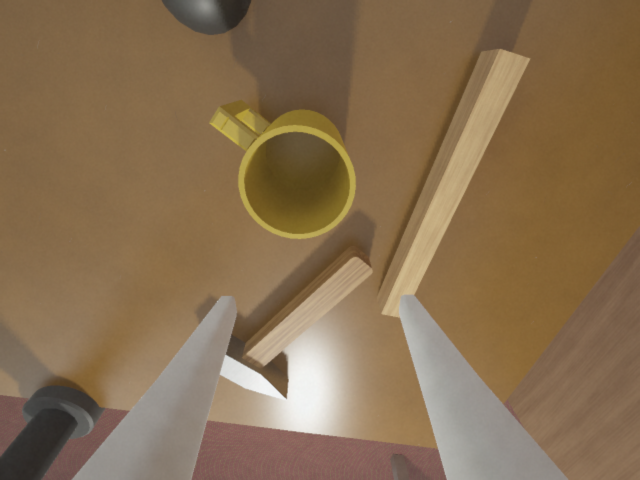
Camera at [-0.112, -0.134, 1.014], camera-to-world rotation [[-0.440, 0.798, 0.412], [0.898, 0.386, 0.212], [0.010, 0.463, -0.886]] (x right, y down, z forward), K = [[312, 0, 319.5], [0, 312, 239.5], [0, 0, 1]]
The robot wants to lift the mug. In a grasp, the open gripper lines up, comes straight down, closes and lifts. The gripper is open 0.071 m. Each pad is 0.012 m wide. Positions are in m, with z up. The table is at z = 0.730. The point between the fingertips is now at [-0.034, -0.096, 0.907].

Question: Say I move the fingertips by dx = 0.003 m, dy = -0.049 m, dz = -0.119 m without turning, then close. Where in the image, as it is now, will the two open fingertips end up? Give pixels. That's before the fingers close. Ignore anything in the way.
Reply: [207, 180] and [303, 180]

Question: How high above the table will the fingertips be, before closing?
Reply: 0.058 m

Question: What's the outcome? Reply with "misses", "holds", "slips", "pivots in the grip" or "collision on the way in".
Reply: holds
